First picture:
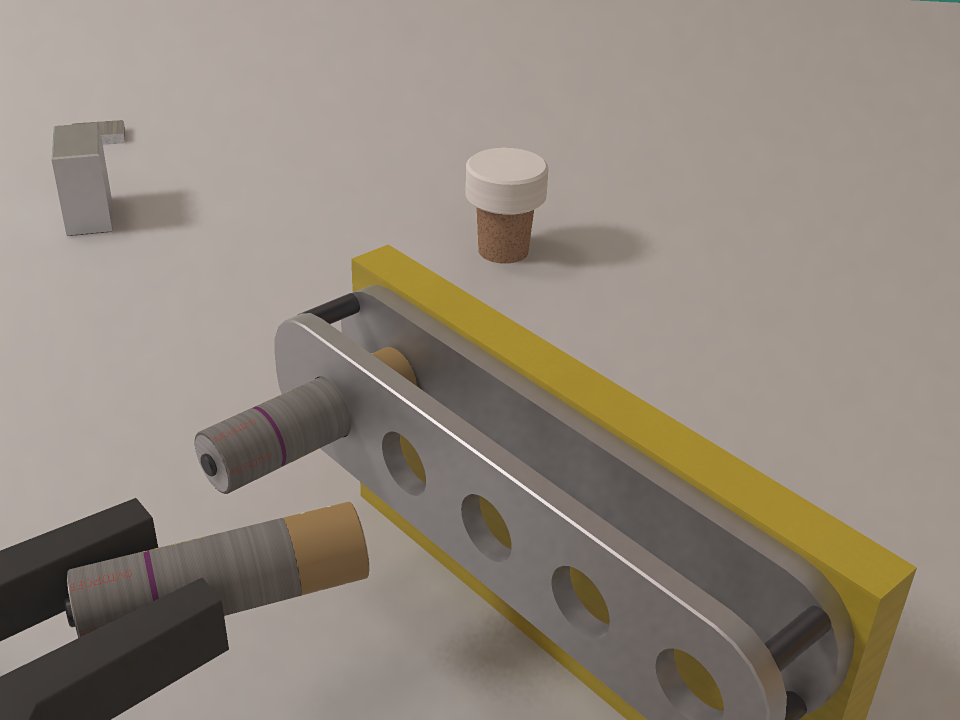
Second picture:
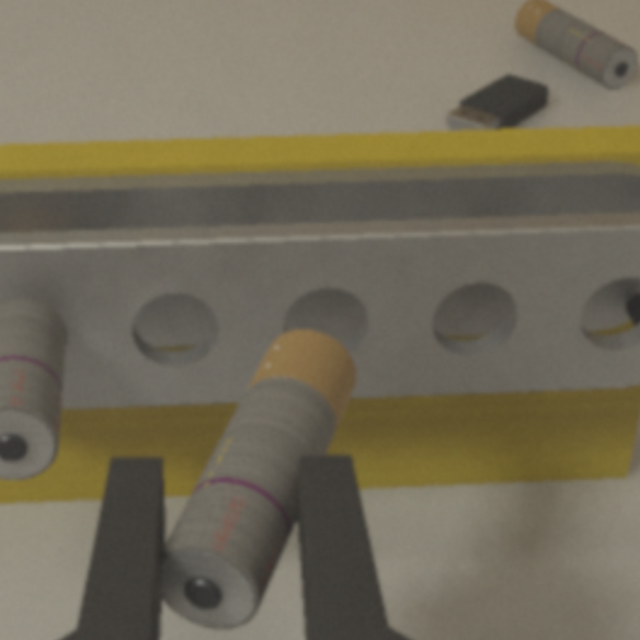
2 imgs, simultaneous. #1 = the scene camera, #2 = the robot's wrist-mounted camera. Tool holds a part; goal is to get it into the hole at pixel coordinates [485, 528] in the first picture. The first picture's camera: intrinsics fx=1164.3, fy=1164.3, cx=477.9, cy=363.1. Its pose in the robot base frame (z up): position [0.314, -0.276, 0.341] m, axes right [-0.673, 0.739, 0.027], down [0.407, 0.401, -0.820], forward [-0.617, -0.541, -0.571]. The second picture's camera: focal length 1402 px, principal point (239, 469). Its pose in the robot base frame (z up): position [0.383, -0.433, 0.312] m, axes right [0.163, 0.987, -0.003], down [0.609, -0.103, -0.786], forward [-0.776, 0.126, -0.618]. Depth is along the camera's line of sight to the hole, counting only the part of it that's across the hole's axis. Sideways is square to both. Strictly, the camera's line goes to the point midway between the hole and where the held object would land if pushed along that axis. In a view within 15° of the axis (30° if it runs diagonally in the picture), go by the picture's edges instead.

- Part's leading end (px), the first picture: (359, 539)
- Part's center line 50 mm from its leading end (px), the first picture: (75, 611)
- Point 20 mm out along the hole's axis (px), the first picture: (406, 575)
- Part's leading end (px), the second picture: (311, 368)
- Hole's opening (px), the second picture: (326, 325)
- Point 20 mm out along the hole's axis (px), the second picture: (339, 392)
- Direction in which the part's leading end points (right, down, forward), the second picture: [0.31, -0.61, 0.73]
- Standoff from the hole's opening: 26 mm
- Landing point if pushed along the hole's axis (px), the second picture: (295, 279)
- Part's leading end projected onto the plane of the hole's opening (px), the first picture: (468, 478)
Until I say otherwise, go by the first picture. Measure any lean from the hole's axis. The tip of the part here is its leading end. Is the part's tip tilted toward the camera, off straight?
Yes.
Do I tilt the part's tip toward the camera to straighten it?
No.
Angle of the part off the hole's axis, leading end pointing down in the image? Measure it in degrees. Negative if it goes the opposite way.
+15.3
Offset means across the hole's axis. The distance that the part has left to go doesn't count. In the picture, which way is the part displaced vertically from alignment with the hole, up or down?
Up
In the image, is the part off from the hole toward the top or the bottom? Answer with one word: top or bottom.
top
